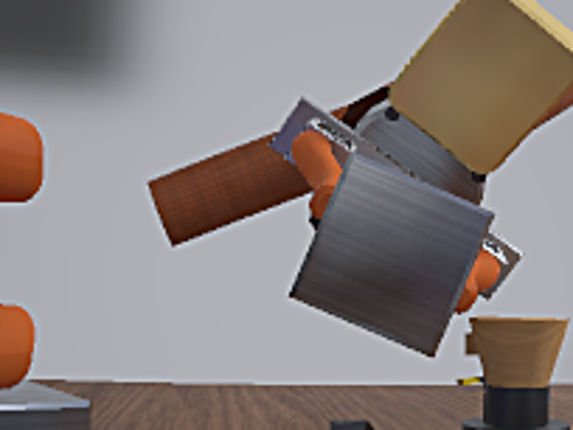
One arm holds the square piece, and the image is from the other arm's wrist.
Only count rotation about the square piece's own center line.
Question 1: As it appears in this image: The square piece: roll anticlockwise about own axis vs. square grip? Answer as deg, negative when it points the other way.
11.6
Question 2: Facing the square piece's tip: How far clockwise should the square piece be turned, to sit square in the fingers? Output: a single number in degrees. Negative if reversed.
11.6
